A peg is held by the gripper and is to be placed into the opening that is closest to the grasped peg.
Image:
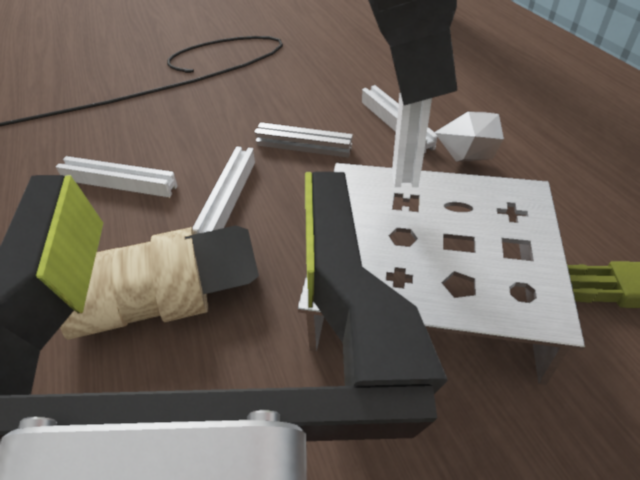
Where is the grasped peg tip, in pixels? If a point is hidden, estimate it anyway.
(405, 181)

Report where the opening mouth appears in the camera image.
(406, 202)

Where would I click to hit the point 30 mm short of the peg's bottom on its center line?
(412, 119)

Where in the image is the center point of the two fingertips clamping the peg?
(424, 78)

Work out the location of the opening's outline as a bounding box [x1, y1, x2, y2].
[392, 192, 419, 211]

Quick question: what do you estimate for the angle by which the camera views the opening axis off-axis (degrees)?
49°

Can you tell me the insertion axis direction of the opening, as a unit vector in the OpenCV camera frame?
[0.03, 0.69, 0.72]

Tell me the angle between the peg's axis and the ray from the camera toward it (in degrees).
51°

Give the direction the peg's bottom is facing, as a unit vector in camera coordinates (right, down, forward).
[0.03, 0.69, 0.72]

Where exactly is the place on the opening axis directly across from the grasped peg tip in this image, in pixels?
(409, 180)

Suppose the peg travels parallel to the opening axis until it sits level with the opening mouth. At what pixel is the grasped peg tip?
(402, 202)

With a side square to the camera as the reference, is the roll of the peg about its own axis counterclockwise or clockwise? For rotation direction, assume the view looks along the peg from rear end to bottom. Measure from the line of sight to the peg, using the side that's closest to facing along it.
counterclockwise

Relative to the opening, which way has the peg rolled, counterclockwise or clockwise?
counterclockwise

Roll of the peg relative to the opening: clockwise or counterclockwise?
counterclockwise

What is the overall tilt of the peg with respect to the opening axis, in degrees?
0°
